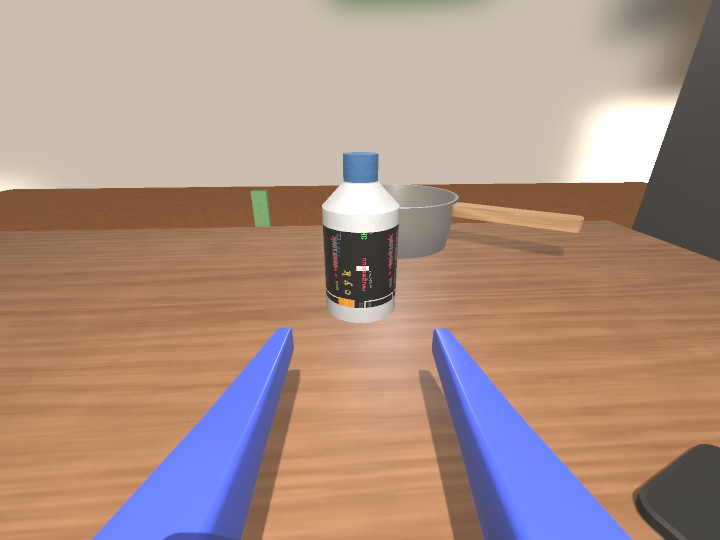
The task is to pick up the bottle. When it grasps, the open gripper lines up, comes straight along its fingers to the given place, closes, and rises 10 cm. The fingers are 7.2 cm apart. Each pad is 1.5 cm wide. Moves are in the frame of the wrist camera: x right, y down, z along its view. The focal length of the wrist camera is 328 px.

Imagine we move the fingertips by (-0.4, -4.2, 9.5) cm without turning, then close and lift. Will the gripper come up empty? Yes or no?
Yes

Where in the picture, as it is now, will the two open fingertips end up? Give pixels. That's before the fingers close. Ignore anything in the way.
(311, 262) and (401, 262)

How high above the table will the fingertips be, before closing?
5.5 cm

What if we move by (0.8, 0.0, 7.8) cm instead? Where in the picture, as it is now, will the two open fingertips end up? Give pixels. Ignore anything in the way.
(324, 316) and (420, 317)

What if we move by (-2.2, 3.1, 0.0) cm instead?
(250, 397) and (390, 398)

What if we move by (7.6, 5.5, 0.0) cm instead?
(441, 444) and (581, 445)
